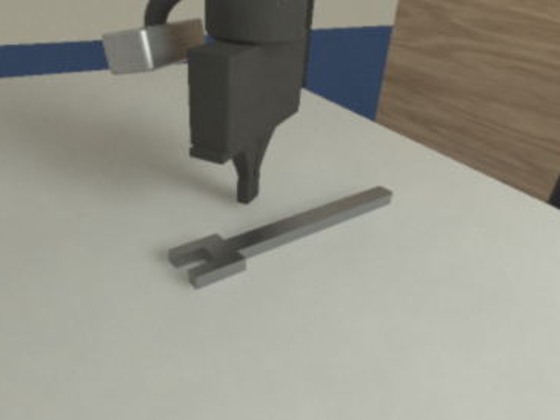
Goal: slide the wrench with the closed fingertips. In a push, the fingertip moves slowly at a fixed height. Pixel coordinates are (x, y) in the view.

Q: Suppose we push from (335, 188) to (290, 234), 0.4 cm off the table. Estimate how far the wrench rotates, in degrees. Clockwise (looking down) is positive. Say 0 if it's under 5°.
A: 11
